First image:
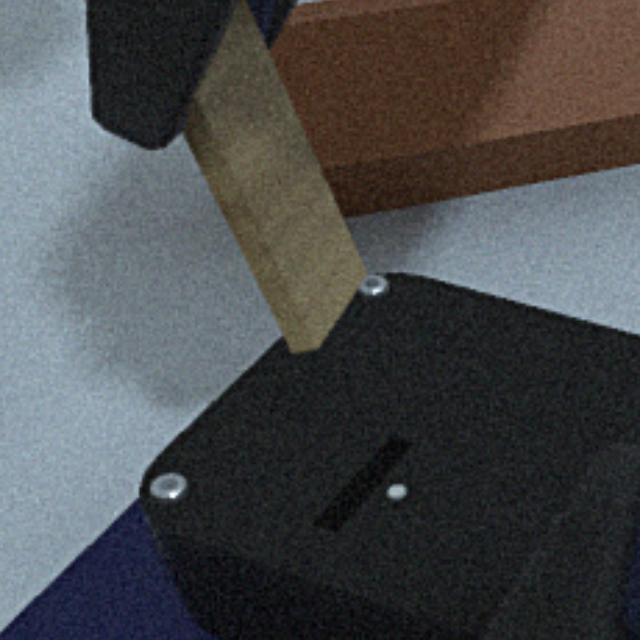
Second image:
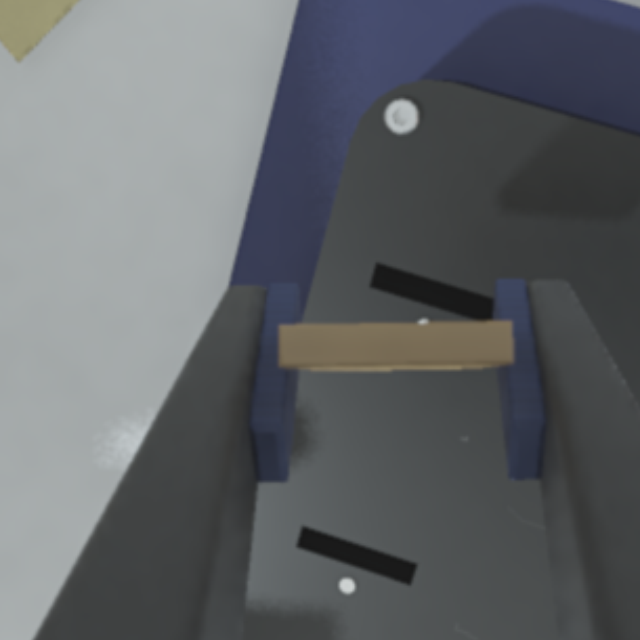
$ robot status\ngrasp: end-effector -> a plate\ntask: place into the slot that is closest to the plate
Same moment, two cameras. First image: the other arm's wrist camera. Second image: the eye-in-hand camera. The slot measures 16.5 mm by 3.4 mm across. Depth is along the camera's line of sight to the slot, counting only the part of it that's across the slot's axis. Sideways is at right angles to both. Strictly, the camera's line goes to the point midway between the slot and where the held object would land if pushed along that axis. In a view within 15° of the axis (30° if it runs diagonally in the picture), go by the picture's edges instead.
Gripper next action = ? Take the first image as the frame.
Tilt the plate's back end 9.2° right and 13.7° toward the camera, pivoting on its tip. Roll it 18.0° clockwise, as seen from its back end. Shift the plate 1.5 mm left and 1.5 mm away from the camera. Then push it straight in.
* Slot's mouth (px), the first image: (364, 482)
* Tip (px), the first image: (331, 313)
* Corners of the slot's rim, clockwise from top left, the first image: (390, 435), (414, 443), (336, 533), (311, 524)
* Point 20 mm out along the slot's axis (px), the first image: (327, 351)
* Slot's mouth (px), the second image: (434, 293)
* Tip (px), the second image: (399, 355)
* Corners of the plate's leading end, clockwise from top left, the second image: (323, 343), (475, 340), (476, 368), (323, 370)
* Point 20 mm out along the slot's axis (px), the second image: (413, 326)
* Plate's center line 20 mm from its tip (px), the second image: (398, 351)
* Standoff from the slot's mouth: 25.8 mm
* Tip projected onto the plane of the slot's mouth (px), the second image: (429, 309)
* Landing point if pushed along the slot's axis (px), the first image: (379, 488)
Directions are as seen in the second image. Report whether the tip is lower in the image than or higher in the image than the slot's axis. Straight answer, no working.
Lower
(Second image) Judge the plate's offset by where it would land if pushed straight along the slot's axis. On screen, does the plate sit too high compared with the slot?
No
